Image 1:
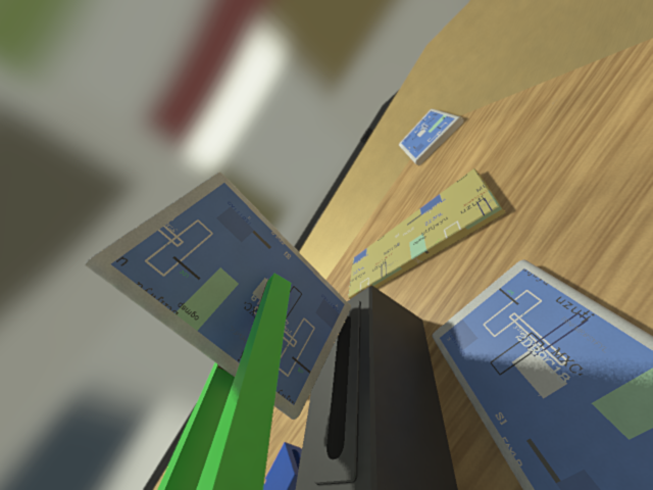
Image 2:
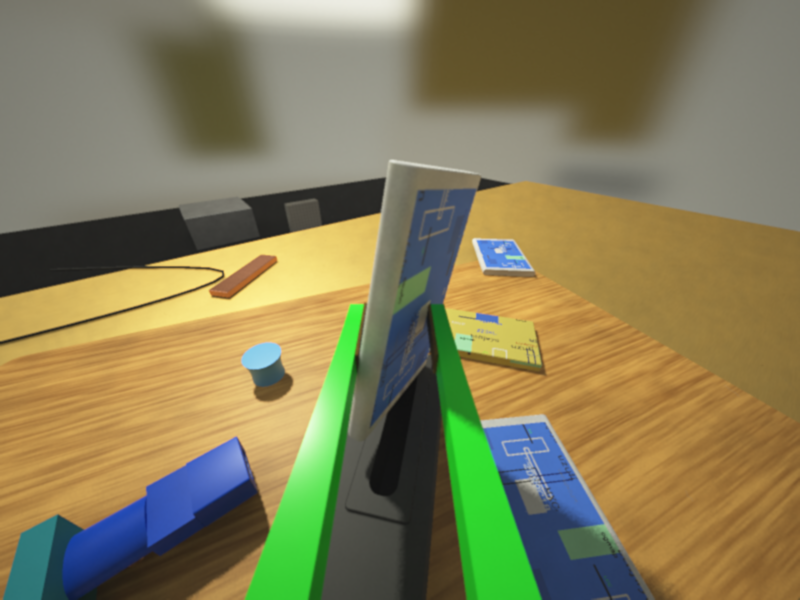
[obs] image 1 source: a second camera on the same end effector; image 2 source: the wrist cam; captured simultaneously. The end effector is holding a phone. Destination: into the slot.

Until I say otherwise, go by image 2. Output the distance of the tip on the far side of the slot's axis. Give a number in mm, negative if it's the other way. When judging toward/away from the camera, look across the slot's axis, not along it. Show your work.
Image 2: tip at (393, 391), slot at (397, 418)
Image 1: tip at (324, 353), slot at (340, 373)
Let g be the gap along the axis, d the offset away from image 2's camera, and s the offset to the right in image 2
s ≈ -2.0 mm
In image 2 it looks 11.3 mm out along the axis: 0.55 g + 0.84 d + 0.01 s = 11.3
In image 1 it looks 10.8 mm out along the axis: 0.83 g + 0.38 d - 0.41 s = 10.8
Solving: g = 8.4 mm, d = 8.0 mm
Final answer: 8.0
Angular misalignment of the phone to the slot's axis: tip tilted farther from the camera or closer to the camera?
closer
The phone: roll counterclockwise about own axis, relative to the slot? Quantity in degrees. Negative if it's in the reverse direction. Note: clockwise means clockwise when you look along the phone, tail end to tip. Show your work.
Across its tip, its midline runs from (386, 387) to (400, 396)
Matched to the slot, that would run from (384, 389) to (401, 394)
So it's rolled about 19° clockwise
Final answer: -19
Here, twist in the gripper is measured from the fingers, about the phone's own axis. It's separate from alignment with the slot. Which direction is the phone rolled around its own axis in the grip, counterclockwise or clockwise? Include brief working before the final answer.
Across its tip, its midline runs from (386, 387) to (400, 396)
Square in the fingers, that would run from (384, 390) to (401, 392)
So it's rolled about 30° clockwise
Final answer: clockwise
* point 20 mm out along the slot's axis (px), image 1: (306, 356)
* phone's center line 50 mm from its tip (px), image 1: (250, 287)
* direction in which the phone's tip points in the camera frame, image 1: [0.65, 0.71, 0.28]
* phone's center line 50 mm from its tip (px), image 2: (415, 298)
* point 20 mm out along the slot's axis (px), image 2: (397, 389)
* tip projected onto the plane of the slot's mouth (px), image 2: (393, 402)
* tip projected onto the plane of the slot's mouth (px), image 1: (337, 360)
